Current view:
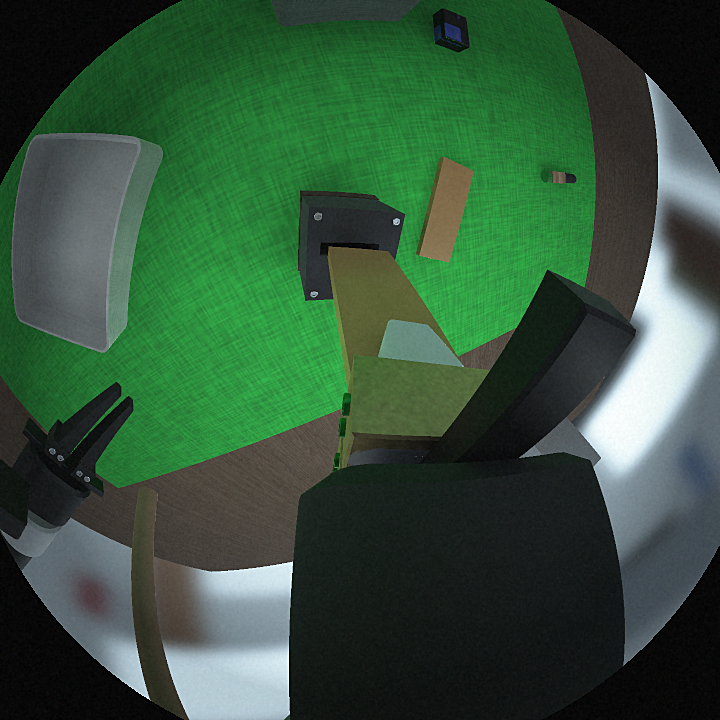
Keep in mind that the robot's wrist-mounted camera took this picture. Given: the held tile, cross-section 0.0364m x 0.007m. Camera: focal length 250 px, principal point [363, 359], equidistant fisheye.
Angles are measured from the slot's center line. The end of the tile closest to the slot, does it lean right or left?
It leans right.

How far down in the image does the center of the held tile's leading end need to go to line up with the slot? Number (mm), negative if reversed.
-0.5

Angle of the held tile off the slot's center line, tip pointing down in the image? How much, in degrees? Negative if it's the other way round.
1

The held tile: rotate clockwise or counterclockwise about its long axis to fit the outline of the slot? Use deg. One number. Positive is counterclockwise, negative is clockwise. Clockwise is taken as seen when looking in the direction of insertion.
1

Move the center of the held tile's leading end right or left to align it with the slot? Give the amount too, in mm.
2.9 mm left

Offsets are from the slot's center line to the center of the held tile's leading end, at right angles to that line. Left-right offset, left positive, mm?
-2.9 mm

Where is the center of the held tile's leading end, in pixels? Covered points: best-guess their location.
[358, 253]

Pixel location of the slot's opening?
[350, 248]

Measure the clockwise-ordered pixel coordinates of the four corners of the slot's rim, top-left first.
[320, 242], [379, 244], [377, 255], [320, 254]

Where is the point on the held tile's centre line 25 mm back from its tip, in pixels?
[365, 270]

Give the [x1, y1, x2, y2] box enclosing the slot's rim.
[320, 242, 379, 255]

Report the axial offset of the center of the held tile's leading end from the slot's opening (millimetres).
8.3

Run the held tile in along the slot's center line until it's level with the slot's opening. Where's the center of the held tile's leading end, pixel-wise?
[354, 249]

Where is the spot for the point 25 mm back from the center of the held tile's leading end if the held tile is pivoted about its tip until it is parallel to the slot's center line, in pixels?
[371, 270]
